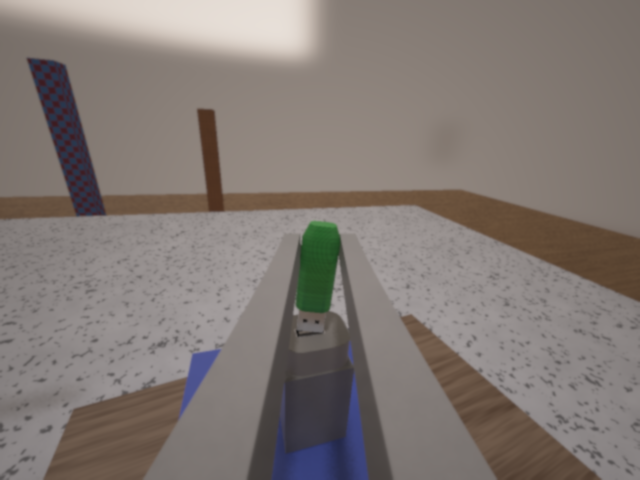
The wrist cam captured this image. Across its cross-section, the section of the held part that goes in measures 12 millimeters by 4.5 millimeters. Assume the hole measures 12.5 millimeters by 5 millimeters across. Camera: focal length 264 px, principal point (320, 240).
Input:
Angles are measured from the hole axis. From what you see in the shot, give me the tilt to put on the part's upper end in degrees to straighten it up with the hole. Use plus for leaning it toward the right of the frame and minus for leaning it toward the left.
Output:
-4°

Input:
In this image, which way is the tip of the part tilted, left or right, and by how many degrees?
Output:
Left, 4 degrees

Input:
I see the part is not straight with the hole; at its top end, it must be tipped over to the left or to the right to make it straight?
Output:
It must be tipped to the left.

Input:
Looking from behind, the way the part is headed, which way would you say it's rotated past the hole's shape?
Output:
Clockwise.
